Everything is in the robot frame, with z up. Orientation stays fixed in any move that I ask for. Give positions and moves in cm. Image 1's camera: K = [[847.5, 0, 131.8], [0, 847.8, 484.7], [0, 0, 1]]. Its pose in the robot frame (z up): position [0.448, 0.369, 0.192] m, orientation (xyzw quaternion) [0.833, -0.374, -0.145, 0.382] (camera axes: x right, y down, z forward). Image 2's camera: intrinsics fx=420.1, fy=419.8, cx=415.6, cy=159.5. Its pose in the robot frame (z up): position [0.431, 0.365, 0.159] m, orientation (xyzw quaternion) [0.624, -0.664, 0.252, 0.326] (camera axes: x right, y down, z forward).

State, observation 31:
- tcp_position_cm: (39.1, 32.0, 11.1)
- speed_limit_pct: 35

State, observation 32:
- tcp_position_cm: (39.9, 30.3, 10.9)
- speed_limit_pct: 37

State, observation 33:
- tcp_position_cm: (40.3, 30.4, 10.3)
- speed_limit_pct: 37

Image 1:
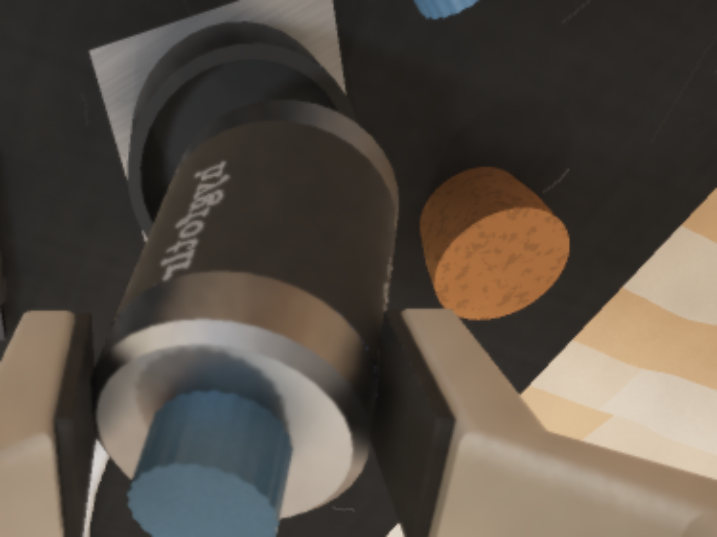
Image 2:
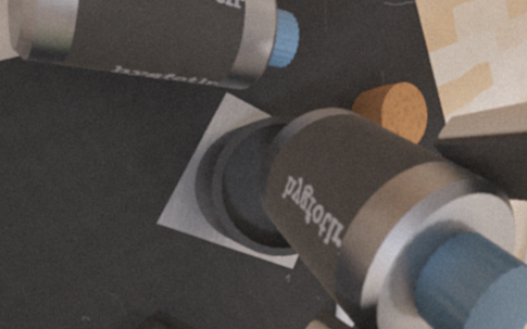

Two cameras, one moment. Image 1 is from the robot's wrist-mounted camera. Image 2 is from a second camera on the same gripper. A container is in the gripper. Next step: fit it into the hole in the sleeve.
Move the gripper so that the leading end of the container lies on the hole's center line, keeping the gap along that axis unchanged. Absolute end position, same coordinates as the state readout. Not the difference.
(39.9, 30.7, 10.3)
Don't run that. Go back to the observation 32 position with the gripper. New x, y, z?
(39.9, 30.3, 10.9)
